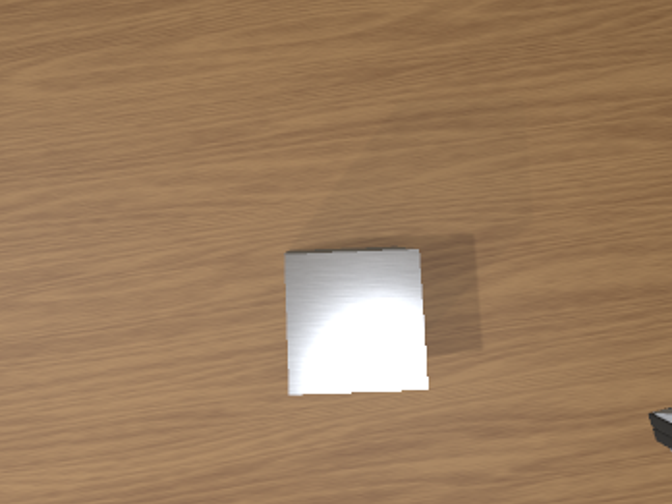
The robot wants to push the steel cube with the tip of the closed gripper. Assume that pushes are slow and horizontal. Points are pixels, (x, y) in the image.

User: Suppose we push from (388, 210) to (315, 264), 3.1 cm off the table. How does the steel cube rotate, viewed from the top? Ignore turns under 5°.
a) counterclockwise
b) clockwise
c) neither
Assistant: a
